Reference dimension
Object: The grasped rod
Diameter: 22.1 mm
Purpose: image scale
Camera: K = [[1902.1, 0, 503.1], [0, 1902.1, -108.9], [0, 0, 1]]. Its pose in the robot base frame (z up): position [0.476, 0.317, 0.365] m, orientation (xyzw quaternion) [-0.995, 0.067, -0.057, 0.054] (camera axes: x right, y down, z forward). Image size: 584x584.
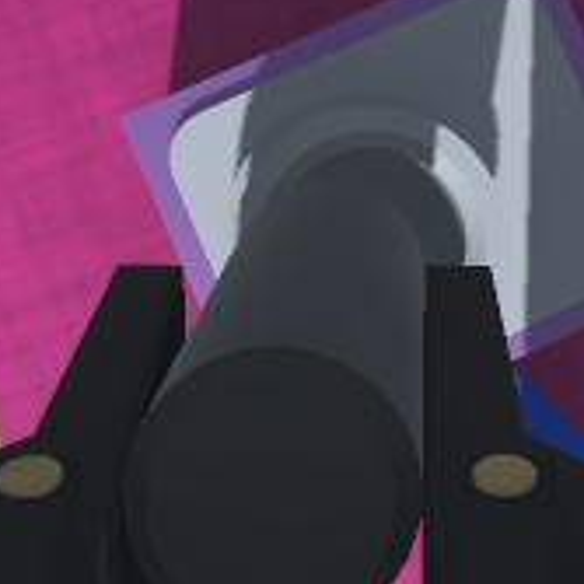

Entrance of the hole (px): [371, 245]
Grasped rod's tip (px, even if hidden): [329, 272]
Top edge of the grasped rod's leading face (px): [329, 194]
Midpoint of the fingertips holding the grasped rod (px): [305, 367]
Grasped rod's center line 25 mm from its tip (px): [316, 322]
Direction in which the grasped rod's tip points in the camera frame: [-0.04, 0.00, 1.00]
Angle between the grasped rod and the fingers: 15.1 deg
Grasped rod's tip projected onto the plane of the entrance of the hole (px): [328, 271]
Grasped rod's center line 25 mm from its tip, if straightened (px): [332, 292]

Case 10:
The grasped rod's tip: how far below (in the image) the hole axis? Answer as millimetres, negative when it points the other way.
3.0

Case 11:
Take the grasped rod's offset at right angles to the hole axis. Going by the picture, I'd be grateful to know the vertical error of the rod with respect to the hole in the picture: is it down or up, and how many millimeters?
Down, 3.0 mm

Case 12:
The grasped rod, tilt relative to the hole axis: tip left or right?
Right

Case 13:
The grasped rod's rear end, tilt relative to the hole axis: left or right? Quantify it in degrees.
3.7 deg left

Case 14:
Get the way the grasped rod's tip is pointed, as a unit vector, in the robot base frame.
[0.08, 0.11, -0.99]

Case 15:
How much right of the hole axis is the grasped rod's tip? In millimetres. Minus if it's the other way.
-4.9

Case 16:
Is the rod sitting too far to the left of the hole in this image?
Yes

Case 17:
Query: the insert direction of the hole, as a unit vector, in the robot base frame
[0.00, 0.00, -1.00]

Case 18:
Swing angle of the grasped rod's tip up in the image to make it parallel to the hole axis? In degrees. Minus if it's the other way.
-7.0

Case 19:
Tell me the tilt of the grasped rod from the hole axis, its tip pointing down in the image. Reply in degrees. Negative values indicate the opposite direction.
-7.0

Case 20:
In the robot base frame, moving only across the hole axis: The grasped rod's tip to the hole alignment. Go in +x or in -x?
+x

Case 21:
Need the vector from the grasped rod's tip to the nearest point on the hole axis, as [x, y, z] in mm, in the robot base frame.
[5.3, 2.3, 0.0]
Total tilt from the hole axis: 7.9 deg
